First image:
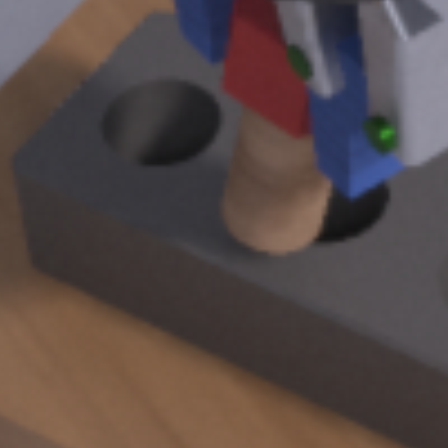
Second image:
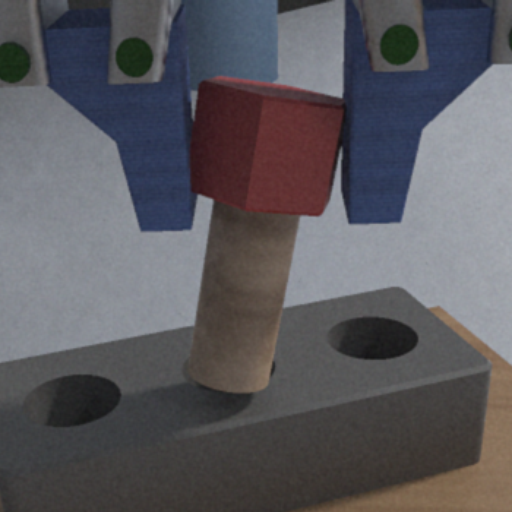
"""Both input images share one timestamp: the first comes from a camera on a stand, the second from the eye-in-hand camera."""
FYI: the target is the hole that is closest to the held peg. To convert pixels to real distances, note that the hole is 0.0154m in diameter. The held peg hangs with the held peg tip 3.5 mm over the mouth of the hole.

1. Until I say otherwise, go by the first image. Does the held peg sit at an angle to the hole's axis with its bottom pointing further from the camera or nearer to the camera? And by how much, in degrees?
Further, 6°

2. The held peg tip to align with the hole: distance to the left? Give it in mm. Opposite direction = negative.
-7

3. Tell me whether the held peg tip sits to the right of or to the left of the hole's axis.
Left

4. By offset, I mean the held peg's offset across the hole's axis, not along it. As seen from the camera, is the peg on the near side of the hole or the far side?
near

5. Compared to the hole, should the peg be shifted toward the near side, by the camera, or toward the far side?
Toward the far side, 4 mm.

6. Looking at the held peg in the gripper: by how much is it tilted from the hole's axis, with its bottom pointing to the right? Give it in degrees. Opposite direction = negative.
-13

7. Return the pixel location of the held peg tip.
(272, 212)

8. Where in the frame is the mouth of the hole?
(327, 198)

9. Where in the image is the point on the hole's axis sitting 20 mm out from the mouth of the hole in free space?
(314, 86)

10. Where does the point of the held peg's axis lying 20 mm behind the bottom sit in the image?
(295, 110)

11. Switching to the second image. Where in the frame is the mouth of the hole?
(228, 367)

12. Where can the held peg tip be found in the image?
(228, 375)

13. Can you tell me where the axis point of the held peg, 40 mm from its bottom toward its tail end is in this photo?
(274, 105)

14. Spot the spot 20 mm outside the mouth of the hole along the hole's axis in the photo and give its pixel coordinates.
(222, 253)

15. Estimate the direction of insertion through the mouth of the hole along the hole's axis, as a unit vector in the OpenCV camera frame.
[0.05, 0.84, 0.53]

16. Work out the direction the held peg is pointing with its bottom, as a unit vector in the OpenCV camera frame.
[-0.15, 0.90, 0.41]

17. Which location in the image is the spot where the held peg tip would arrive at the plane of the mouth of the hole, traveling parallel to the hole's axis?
(229, 394)

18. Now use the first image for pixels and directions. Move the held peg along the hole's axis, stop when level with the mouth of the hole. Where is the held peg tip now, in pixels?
(274, 231)
